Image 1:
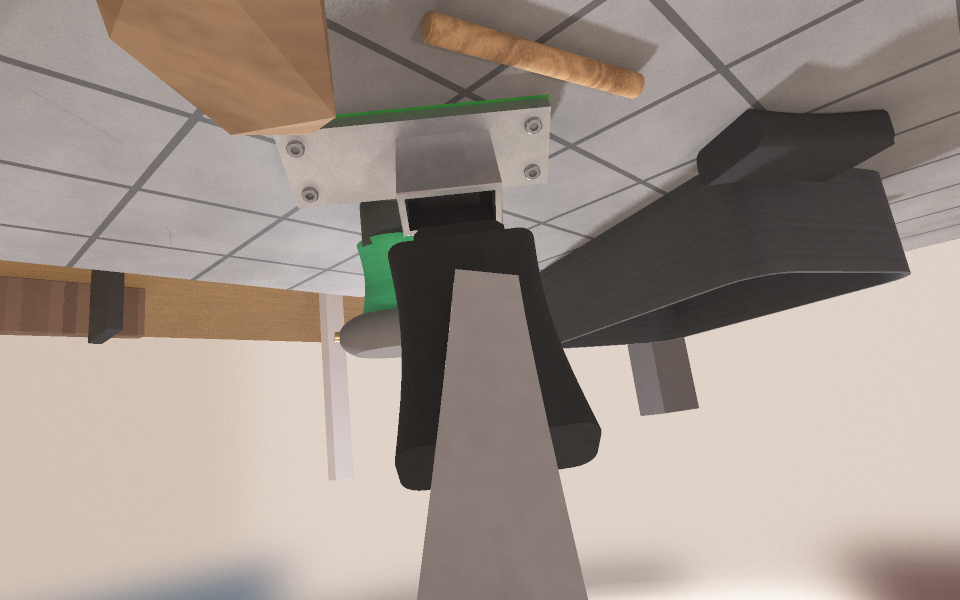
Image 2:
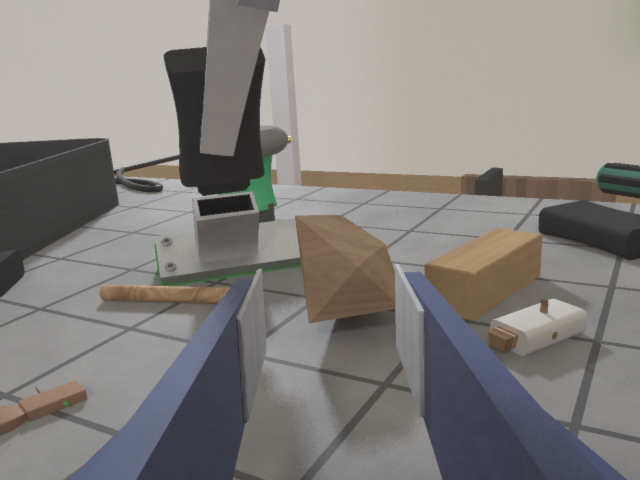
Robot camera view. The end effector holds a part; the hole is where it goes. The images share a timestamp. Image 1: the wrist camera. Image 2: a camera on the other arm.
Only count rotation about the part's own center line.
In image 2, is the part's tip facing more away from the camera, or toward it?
away
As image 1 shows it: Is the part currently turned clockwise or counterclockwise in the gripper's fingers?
counterclockwise
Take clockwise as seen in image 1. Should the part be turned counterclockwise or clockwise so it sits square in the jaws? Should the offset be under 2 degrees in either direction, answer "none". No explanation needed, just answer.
clockwise
